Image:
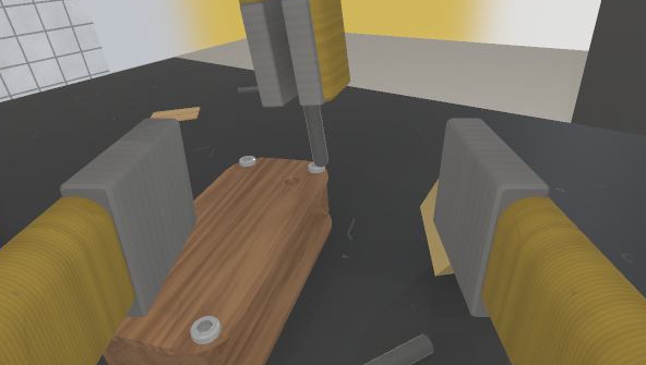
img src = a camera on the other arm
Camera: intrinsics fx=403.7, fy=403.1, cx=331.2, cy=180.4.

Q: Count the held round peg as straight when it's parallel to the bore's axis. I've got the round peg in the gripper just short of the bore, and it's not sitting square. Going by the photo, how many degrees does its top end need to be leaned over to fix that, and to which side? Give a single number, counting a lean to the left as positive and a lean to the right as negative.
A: -4°
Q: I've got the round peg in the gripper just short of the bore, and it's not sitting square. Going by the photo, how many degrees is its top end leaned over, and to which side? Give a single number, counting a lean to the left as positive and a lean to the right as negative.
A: 4°
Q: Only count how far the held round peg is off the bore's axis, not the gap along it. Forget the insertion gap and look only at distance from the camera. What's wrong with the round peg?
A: Too close to the camera.
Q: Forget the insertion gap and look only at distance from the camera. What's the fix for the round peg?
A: Move it away from the camera.
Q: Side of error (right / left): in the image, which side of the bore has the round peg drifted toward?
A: Right
